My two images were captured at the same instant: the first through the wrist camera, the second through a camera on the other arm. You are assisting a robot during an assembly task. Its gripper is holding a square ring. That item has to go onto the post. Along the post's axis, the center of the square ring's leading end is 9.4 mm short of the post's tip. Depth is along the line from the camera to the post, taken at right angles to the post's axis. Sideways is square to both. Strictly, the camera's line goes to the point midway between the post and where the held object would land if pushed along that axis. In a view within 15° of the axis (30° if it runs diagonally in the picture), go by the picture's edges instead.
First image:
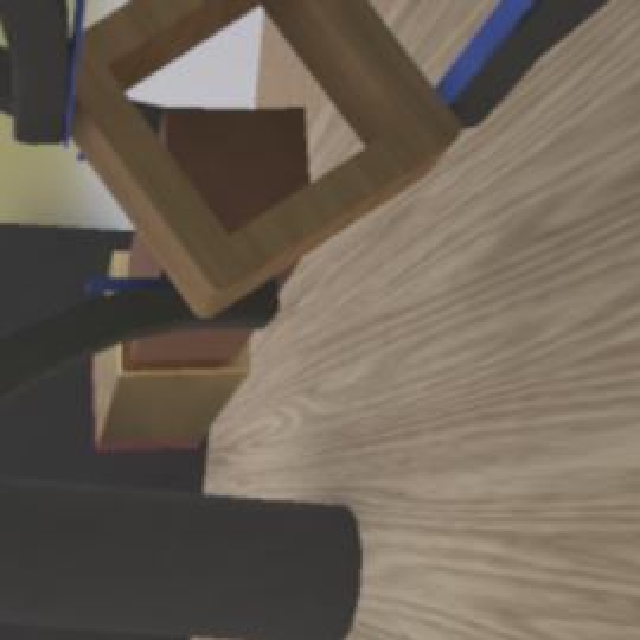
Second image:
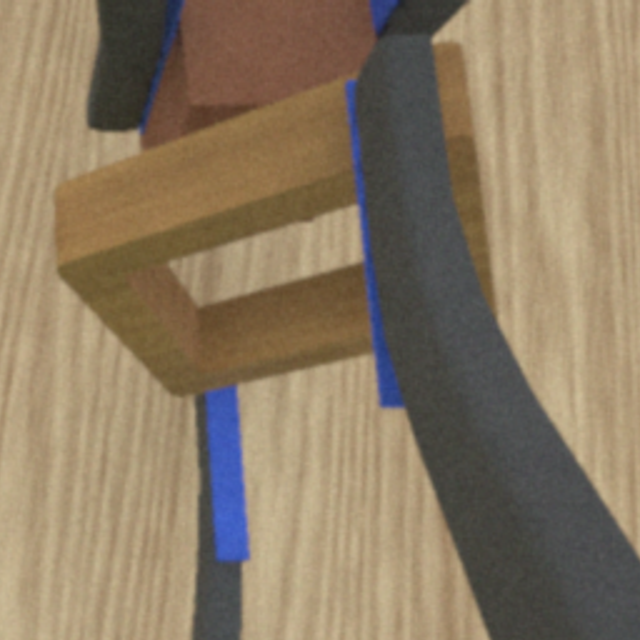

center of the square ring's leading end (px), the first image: [236, 135]
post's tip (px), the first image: [238, 174]
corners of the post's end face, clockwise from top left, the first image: [164, 111], [305, 106], [314, 239], [170, 244]
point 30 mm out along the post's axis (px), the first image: [290, 51]
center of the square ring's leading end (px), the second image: [280, 220]
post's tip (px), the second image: [257, 169]
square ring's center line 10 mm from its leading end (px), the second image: [287, 292]
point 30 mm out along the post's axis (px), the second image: [284, 378]
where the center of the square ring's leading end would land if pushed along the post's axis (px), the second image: [272, 156]
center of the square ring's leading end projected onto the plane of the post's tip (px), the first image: [223, 168]
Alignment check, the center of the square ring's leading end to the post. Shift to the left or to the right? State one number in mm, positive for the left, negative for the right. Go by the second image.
2.0
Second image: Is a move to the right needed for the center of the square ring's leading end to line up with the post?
no
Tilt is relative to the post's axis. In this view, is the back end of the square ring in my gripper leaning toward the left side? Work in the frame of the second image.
Yes
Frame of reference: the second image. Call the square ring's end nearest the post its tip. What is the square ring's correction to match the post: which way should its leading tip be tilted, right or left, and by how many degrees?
Left, 2.3 degrees
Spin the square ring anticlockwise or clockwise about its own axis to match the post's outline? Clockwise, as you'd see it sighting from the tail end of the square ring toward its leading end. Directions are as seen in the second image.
clockwise
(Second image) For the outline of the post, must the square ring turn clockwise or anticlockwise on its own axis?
clockwise
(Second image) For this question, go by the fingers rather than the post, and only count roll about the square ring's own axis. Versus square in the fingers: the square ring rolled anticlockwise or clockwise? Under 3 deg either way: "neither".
anticlockwise
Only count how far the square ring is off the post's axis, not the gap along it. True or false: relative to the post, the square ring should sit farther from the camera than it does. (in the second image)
True
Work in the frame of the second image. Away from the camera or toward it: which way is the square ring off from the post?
toward
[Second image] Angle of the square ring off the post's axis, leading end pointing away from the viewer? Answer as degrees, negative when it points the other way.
-0.4
